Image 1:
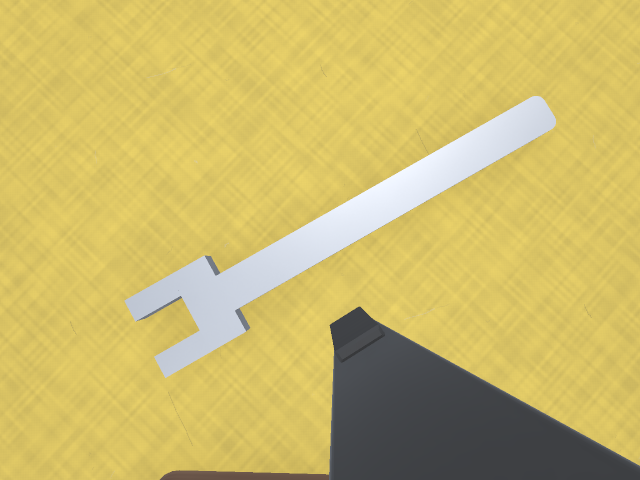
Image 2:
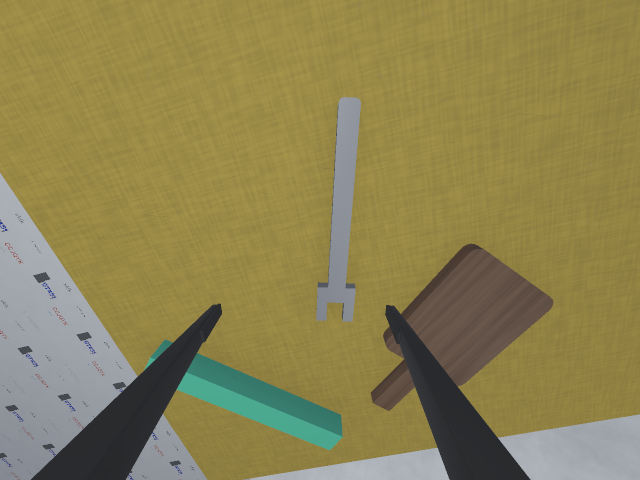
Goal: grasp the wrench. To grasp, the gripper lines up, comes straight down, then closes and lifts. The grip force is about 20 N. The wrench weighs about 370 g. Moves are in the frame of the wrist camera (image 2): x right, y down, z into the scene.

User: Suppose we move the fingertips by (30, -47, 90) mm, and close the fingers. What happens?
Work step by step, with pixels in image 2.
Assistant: Open fingertips: (287, 235) and (391, 236)
Their height above the table: 6 mm
Way in: clear.
The fingers overlap it by 5 mm from their tips.
Width at the pads: 17 mm
Once gripped, the pads press on it head-on.
Weight: about 370 g
Center of mass: (339, 234), 1 mm horizontally from the middle of where it's gripped
The pads can hold that.
Answer: It's held firmly, and lifts cleanly.
